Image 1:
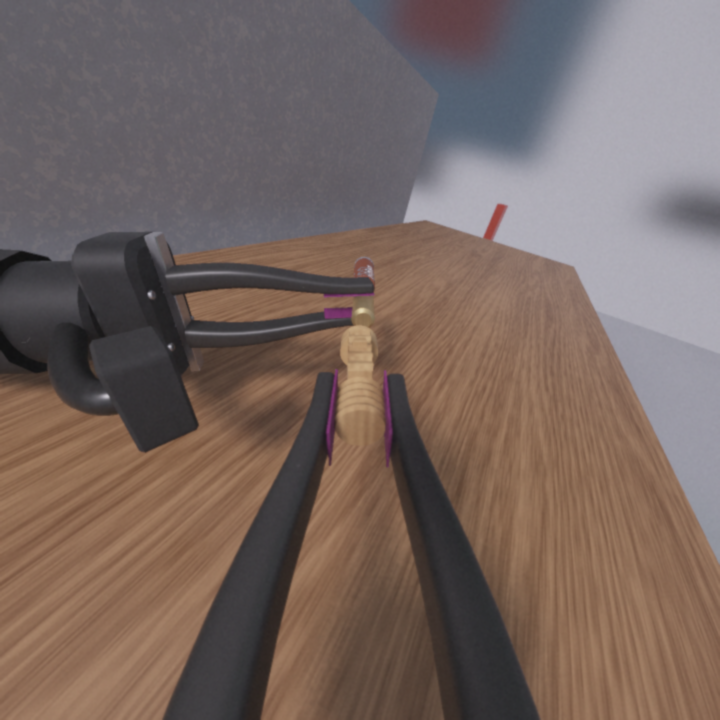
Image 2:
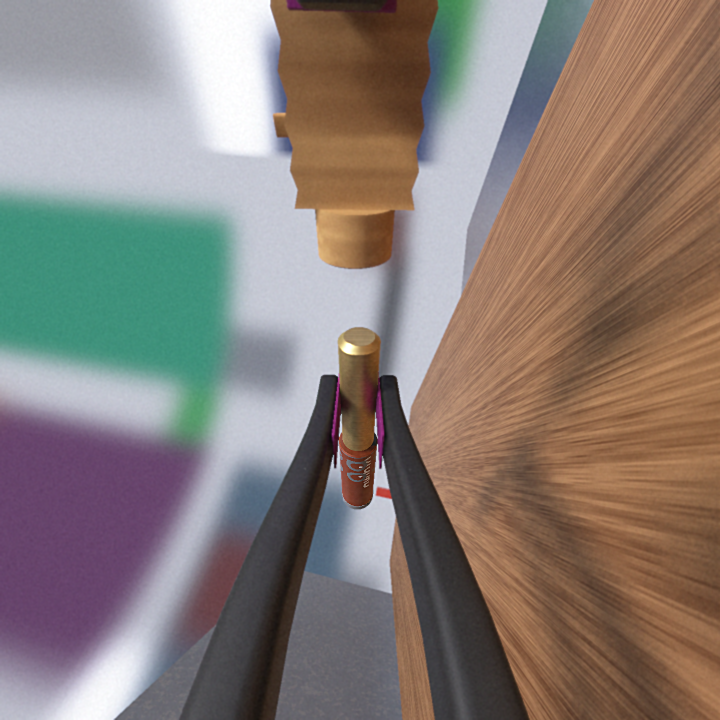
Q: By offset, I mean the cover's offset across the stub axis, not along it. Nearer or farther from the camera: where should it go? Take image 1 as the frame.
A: farther
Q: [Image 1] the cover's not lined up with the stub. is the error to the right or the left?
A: to the left
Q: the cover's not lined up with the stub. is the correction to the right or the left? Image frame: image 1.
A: to the right
